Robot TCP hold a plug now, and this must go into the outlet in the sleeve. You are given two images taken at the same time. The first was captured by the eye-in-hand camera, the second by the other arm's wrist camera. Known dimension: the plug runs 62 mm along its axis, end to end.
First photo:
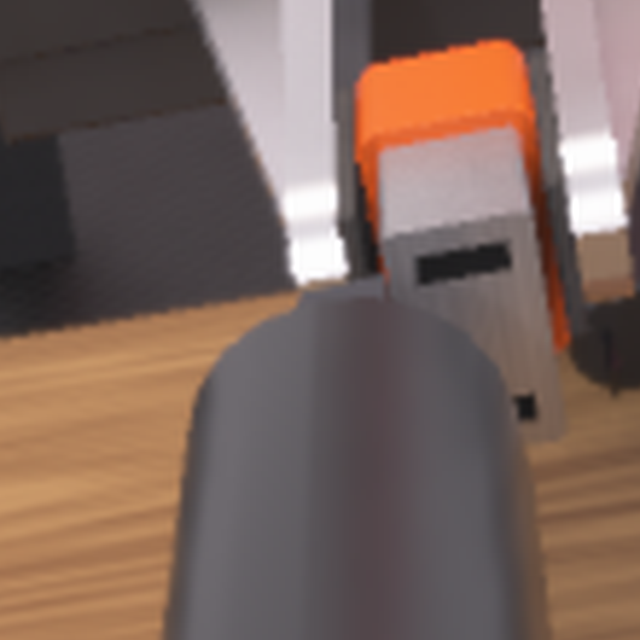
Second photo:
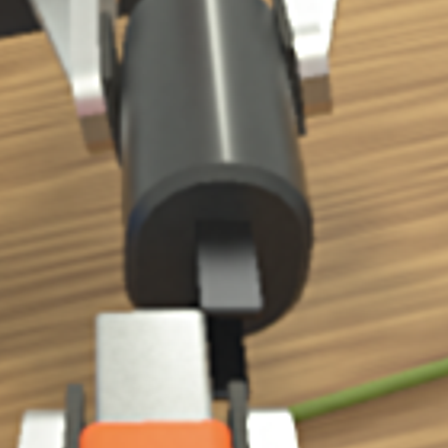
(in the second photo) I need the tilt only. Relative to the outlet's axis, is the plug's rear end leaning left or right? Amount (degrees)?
right, 1 degree

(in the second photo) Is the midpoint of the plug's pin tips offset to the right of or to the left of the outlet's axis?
right

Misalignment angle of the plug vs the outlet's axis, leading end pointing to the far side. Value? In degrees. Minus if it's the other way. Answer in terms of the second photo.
0

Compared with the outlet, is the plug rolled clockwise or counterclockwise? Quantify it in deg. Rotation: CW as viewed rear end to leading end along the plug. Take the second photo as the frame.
counterclockwise, 3 degrees

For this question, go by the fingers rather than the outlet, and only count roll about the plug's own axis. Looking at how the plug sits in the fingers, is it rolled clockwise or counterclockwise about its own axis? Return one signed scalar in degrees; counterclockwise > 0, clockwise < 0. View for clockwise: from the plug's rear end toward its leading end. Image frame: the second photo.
12

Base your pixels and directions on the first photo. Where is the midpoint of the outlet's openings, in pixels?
(476, 340)

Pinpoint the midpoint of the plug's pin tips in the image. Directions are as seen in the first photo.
(363, 367)

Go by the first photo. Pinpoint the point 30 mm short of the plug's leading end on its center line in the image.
(363, 581)

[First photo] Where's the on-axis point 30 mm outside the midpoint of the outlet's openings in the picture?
(499, 546)

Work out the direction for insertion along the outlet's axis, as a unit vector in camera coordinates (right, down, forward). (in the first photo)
[0.01, -0.55, 0.84]

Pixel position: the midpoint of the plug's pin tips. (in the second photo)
(226, 358)

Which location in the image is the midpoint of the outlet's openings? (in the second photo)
(150, 377)

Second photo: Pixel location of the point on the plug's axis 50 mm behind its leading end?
(203, 106)

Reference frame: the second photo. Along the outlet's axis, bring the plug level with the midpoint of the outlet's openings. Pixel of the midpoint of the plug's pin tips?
(228, 372)

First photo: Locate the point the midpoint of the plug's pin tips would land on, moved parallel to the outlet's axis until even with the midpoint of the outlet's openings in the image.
(363, 354)

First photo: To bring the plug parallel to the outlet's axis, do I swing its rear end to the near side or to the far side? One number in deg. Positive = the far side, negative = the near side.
0
